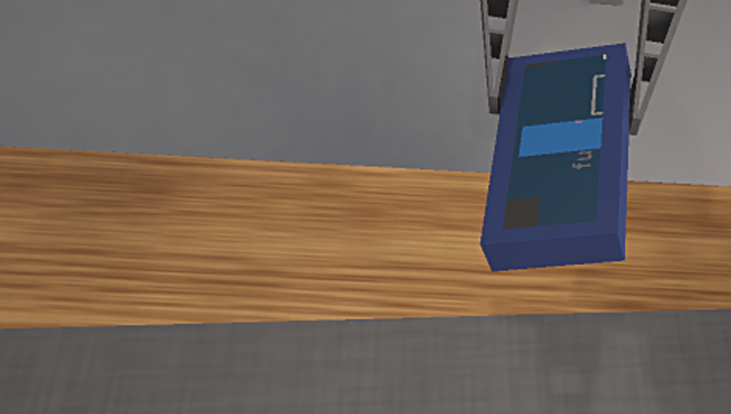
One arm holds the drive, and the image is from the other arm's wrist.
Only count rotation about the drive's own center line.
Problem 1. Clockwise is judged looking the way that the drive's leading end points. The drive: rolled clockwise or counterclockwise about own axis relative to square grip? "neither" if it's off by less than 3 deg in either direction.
Clockwise
